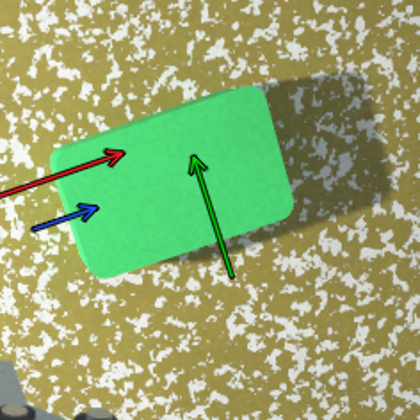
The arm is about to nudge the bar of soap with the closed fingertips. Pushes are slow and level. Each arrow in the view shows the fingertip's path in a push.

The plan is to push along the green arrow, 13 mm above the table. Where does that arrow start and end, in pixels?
From (232, 276) to (193, 157)

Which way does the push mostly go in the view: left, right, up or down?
up

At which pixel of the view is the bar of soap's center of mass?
(166, 181)

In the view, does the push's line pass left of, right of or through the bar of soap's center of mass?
Right of it

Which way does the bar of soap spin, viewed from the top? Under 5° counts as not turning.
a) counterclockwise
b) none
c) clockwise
a
